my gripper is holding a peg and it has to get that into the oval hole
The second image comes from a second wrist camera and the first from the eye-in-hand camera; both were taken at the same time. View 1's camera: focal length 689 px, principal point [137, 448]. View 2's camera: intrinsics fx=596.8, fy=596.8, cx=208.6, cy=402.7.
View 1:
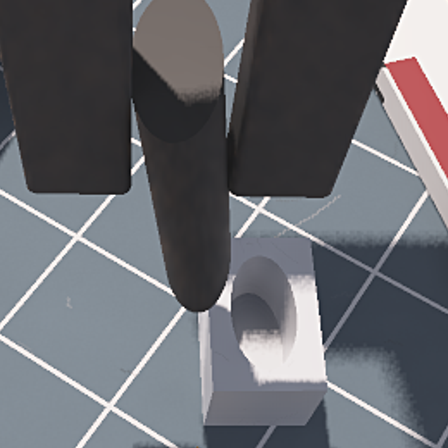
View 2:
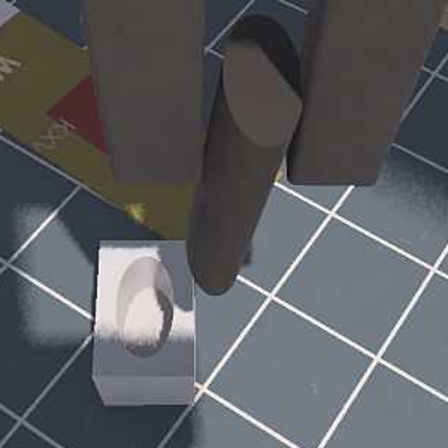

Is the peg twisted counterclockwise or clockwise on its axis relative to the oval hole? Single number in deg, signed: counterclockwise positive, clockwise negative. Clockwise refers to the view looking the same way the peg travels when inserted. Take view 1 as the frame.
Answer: -1
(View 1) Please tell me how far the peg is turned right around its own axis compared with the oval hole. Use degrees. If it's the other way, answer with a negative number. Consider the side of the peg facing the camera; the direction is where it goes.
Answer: -1
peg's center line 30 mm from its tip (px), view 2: [253, 110]
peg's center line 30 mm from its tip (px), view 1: [180, 99]
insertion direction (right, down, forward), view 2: [-0.01, 0.34, 0.94]
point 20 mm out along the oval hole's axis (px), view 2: [135, 250]
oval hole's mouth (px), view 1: [263, 311]
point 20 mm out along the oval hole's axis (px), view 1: [286, 245]
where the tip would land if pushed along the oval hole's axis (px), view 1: [187, 317]
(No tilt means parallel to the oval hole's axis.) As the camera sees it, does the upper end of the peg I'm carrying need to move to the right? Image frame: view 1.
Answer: Yes
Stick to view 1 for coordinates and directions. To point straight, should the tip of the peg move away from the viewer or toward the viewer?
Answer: toward
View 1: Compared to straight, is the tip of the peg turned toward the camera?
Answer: No
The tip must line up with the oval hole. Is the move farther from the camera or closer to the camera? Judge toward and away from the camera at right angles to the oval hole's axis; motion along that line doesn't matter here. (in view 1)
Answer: farther
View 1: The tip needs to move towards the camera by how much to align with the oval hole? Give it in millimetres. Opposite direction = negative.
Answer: -5.1
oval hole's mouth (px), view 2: [145, 305]
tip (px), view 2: [214, 241]
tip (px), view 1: [197, 250]
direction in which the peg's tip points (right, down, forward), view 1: [0.15, 0.33, 0.93]
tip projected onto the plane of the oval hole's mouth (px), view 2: [212, 299]
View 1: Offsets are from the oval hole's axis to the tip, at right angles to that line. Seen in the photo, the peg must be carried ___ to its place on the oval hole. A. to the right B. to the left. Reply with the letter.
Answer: A
